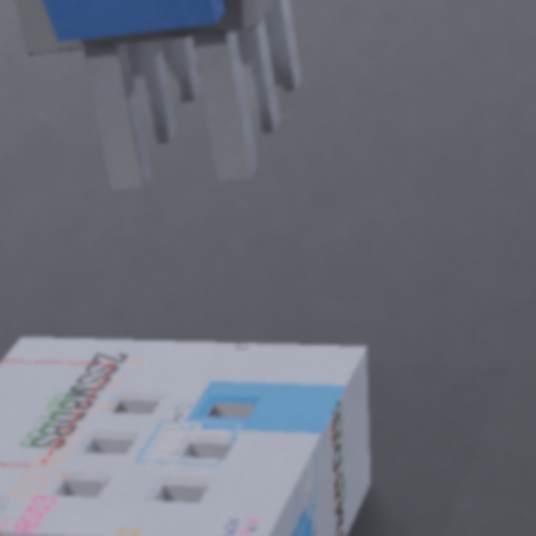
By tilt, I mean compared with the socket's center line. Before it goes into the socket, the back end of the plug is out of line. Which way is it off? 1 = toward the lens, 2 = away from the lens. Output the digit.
1

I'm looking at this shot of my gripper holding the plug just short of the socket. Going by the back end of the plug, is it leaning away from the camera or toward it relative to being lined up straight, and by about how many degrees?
Toward the camera, 4°

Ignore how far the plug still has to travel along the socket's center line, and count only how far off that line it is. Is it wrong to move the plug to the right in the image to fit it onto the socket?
Yes

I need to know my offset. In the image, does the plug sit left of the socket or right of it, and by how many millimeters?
Right of it, 8.3 mm

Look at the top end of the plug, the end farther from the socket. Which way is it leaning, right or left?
Left

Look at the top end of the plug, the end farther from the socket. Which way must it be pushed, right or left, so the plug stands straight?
Right
